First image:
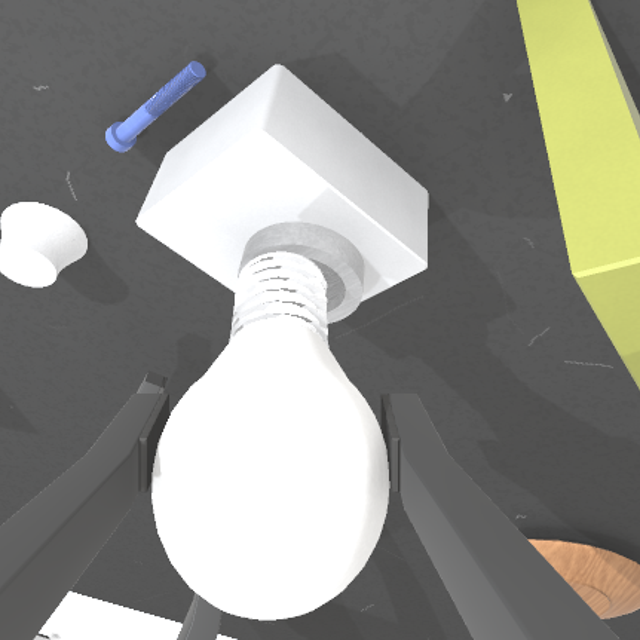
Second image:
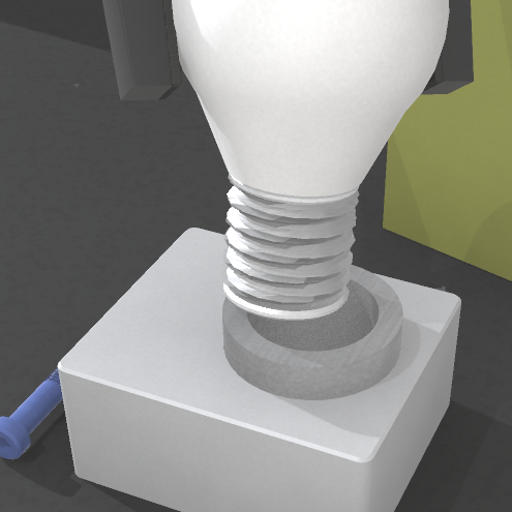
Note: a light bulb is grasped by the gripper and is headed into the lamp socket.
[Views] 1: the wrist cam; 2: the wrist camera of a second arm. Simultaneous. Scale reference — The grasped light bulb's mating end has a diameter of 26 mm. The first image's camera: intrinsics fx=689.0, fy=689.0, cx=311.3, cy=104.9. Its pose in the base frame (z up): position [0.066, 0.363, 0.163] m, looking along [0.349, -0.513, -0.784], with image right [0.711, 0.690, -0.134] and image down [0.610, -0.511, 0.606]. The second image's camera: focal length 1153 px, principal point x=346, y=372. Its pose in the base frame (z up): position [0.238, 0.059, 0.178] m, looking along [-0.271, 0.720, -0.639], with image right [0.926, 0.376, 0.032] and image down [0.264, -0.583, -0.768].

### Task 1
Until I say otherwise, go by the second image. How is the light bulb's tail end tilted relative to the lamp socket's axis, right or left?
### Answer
Right

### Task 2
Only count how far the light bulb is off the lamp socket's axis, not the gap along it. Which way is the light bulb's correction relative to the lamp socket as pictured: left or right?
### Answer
Right

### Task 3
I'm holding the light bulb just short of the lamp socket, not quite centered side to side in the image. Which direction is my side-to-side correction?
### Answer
Rightward.

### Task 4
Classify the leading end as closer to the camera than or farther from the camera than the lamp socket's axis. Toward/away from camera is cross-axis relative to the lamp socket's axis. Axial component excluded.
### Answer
Farther

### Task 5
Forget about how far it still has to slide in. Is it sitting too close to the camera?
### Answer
No

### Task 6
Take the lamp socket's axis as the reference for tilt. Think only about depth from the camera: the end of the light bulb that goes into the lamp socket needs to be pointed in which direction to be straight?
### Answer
Away from the camera

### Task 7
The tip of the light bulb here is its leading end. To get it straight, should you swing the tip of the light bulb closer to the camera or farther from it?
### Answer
farther
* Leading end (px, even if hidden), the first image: x=281, y=283
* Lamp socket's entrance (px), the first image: x=299, y=287
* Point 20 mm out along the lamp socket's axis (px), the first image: x=288, y=347
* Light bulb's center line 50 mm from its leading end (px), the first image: x=273, y=446
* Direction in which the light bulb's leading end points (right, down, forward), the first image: [0.00, -0.49, 0.87]
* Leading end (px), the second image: x=284, y=294
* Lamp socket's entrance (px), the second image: x=312, y=309
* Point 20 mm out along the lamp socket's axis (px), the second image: x=314, y=225
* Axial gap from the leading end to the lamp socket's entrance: 2.4 mm
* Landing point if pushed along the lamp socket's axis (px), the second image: x=284, y=303
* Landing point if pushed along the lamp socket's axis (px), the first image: x=283, y=276

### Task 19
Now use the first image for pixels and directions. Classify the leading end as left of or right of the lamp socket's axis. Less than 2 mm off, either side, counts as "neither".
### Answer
Left

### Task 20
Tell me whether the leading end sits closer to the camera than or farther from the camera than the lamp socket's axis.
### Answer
Closer
